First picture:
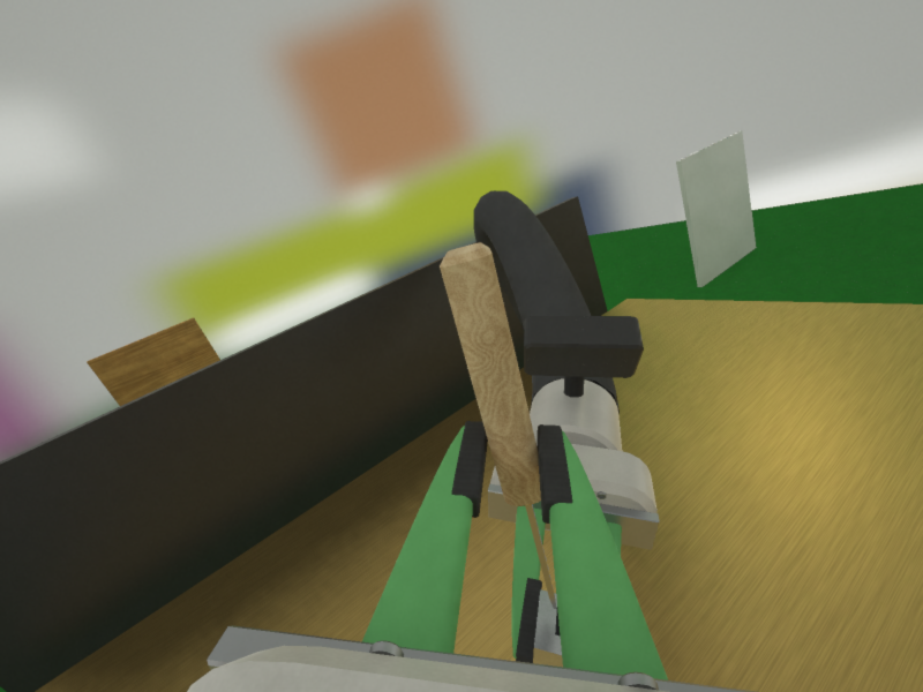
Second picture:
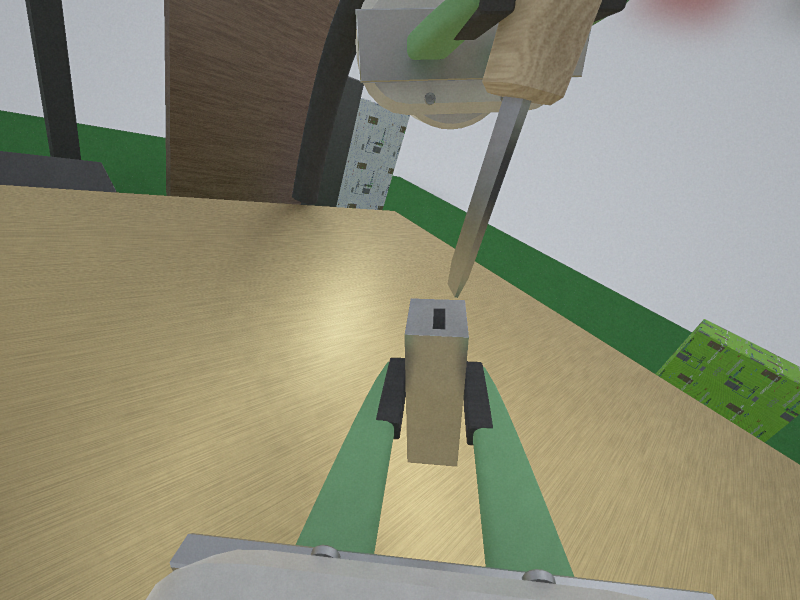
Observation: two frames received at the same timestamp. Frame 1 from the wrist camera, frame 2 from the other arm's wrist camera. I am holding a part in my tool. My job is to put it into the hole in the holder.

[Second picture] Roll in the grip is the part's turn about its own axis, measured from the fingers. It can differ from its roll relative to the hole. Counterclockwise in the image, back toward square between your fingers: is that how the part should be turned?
No
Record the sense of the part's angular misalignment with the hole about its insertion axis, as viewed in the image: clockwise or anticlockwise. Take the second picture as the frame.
anticlockwise
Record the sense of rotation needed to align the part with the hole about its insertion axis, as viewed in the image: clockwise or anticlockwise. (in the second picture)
clockwise
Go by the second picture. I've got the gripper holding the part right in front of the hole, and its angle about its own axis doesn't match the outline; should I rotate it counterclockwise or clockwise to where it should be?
Rotate it 16° clockwise.
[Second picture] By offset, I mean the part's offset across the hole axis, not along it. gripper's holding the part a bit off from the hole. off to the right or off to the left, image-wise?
to the right
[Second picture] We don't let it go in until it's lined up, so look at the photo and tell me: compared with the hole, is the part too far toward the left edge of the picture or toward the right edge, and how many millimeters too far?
Toward the right edge, 4 mm
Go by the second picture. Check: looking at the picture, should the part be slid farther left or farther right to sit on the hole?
Farther left
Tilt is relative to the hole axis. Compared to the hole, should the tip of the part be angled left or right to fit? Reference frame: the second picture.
Right.
